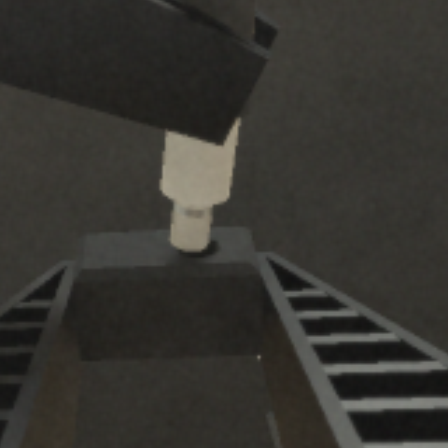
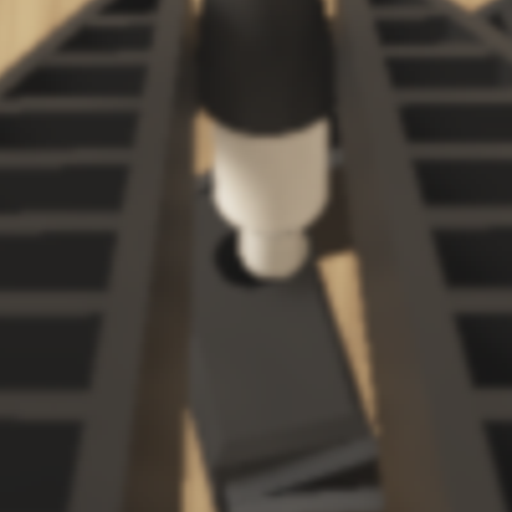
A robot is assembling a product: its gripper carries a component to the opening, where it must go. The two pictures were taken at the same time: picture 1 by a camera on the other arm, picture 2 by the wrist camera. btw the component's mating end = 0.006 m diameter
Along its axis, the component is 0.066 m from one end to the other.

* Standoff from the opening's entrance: 2.1 mm
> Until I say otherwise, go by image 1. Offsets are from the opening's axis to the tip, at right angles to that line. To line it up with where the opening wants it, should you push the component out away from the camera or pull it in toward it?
Push out
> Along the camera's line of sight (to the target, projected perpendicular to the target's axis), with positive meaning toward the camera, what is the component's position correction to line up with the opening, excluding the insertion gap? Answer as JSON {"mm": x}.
{"mm": -2.4}
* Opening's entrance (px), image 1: [198, 247]
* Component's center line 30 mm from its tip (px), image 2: [263, 28]
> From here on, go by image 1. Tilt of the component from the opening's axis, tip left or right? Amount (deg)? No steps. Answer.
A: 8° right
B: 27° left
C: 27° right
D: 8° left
D
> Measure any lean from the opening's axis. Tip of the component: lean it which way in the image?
Right
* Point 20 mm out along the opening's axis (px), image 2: [242, 138]
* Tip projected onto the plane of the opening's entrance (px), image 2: [274, 266]
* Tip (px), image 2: [273, 254]
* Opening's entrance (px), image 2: [248, 257]
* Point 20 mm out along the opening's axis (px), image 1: [193, 129]
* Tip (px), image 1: [188, 242]
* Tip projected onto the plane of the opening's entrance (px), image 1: [189, 254]
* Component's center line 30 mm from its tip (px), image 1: [210, 57]
